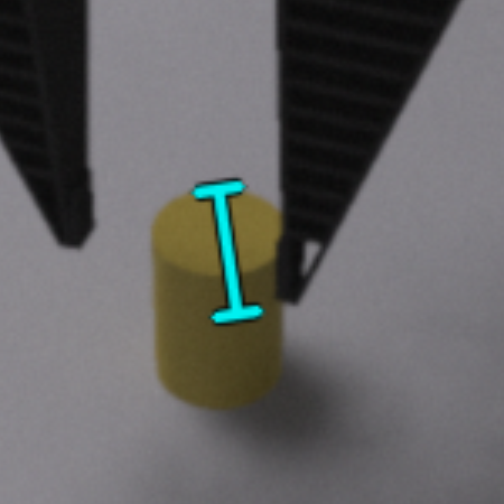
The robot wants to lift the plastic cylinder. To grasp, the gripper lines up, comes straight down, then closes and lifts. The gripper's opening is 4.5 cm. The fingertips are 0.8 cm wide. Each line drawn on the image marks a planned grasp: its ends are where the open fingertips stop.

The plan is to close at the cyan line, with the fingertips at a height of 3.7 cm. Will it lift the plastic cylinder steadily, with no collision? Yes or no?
Yes
